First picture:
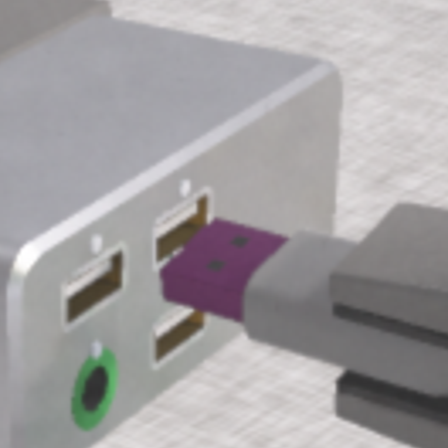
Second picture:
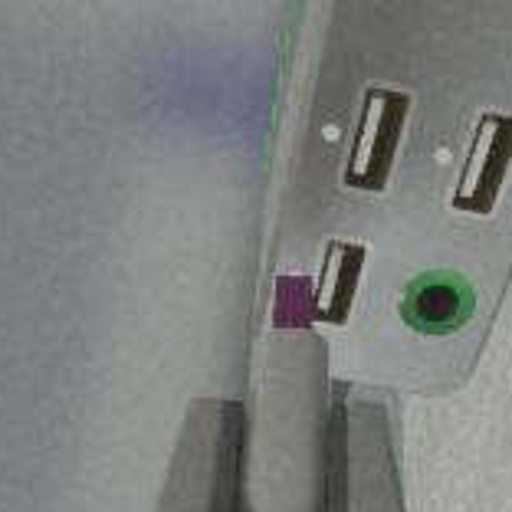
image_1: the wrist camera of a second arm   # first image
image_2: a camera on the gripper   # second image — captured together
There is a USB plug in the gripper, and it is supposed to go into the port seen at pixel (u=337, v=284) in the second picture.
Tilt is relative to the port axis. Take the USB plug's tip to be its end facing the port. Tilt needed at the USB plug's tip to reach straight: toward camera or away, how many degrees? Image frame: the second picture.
Away, 2°
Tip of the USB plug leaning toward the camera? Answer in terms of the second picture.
Yes
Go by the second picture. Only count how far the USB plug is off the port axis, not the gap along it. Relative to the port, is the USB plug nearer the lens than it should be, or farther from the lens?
Nearer
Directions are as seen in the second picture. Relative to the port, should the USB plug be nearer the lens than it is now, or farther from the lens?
Farther
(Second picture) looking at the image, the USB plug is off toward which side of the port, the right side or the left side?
the left side
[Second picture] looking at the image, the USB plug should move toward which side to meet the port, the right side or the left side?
the right side
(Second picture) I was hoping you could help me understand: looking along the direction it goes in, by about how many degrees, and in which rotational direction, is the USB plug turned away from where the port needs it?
11° counterclockwise
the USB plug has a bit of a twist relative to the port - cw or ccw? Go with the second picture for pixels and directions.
ccw
